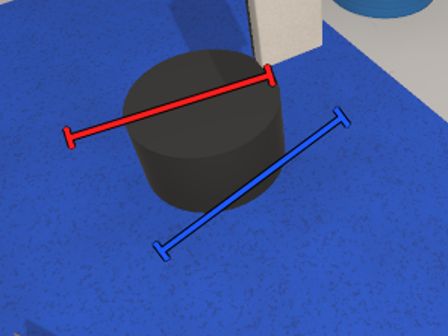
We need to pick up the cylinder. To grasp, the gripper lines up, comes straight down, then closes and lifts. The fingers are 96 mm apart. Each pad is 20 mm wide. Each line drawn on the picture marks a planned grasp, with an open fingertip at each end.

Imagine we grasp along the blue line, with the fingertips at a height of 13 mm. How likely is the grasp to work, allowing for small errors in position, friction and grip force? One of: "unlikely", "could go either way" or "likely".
unlikely
